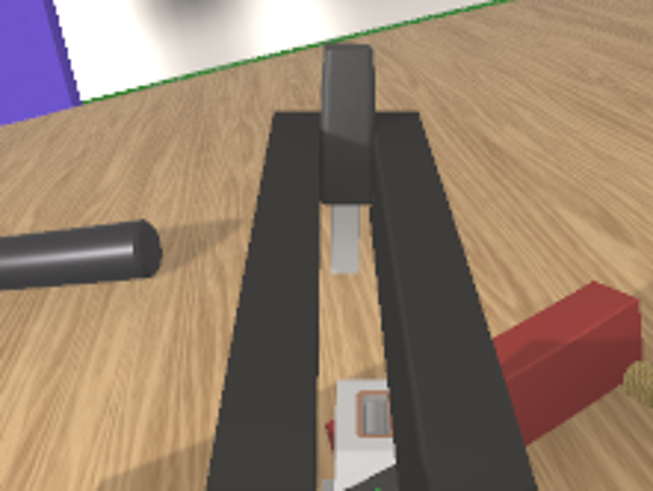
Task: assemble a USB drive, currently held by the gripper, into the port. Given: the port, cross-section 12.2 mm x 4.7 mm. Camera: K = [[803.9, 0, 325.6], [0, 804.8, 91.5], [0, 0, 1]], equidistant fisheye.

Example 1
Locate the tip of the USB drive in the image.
(344, 261)
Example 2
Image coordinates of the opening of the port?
(375, 413)
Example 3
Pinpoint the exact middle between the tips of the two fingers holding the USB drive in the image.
(345, 166)
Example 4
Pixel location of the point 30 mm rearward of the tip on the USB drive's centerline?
(347, 85)
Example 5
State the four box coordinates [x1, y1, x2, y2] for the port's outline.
[361, 394, 390, 434]
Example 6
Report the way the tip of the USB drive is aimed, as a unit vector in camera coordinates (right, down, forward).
[-0.01, 0.99, 0.14]
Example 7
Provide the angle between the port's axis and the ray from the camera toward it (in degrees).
54 degrees
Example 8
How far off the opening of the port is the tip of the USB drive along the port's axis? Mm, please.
27 mm
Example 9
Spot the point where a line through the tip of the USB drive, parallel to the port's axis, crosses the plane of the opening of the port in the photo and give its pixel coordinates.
(342, 392)
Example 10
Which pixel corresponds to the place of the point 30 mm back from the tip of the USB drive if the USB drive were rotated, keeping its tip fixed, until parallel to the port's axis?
(346, 88)
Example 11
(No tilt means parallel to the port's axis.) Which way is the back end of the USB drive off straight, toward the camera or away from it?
Away from the camera, by 5°.
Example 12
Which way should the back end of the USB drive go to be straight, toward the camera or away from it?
Toward the camera, by 5°.
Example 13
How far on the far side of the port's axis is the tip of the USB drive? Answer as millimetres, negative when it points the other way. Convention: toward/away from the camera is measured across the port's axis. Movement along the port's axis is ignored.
6
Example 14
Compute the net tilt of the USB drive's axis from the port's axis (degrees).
5 degrees
